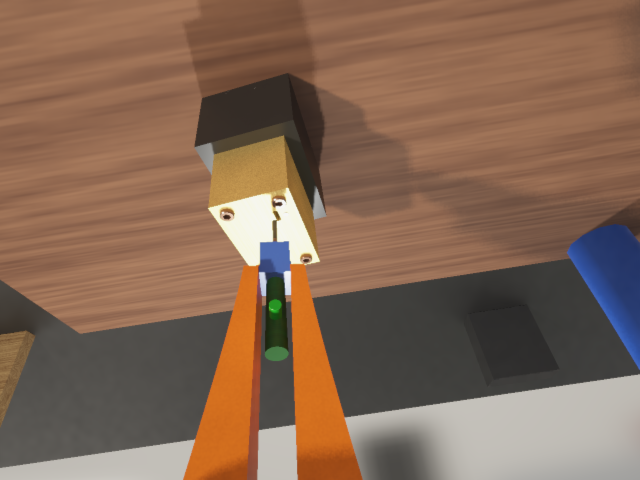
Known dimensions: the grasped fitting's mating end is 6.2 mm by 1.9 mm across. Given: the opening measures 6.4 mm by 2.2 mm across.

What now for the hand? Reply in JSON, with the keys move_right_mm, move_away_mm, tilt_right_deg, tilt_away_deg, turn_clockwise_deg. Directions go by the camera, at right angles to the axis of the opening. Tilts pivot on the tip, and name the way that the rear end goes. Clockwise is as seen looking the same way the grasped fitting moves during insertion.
{"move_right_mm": 1.2, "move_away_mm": -0.3, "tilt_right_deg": 1, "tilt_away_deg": 3, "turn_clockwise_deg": -17}
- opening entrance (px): (277, 215)
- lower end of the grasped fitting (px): (274, 225)
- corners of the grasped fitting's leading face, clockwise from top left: (272, 219), (276, 219), (277, 230), (272, 230)
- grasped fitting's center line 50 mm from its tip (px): (276, 337)
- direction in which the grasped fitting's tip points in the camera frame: [-0.09, -0.74, 0.66]
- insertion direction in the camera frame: [-0.11, -0.78, 0.62]

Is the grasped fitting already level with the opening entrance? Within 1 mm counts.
no
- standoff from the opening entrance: 4.8 mm
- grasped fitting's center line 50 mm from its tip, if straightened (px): (279, 340)
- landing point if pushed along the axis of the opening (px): (274, 216)
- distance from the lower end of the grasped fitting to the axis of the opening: 1.2 mm
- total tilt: 3.2°
